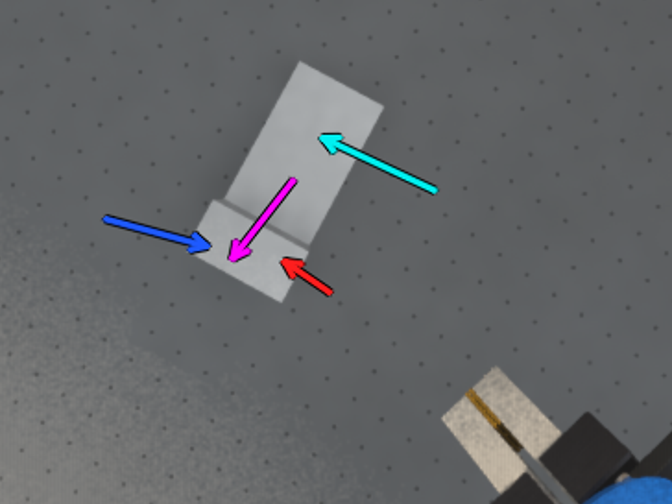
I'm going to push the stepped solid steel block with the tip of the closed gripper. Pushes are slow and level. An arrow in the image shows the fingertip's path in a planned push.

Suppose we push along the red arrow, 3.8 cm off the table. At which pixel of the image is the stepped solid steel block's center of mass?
(274, 207)

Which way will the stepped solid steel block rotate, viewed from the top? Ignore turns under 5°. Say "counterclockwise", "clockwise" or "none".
clockwise
